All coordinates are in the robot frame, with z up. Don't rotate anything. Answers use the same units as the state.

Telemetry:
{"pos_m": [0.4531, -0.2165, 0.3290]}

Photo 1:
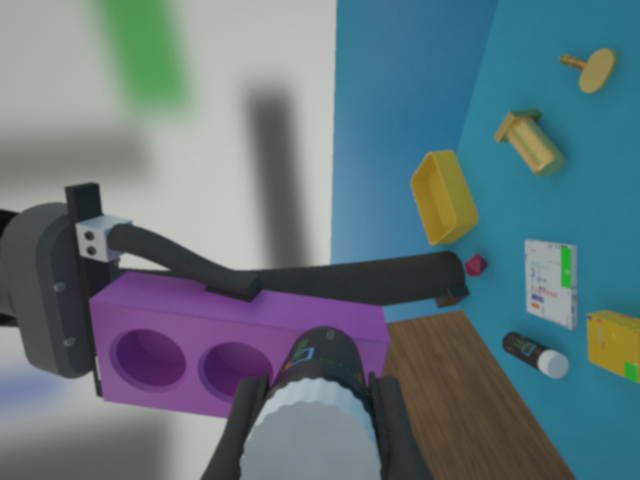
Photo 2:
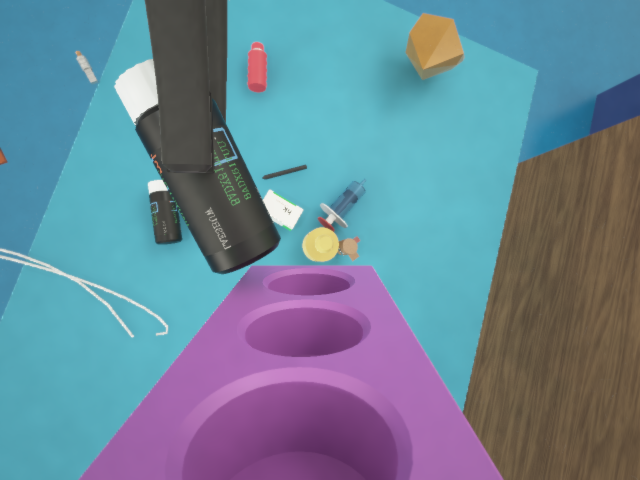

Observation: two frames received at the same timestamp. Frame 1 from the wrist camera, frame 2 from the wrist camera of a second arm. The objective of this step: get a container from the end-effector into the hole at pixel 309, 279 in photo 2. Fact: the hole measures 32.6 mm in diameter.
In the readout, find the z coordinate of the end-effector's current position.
0.3290
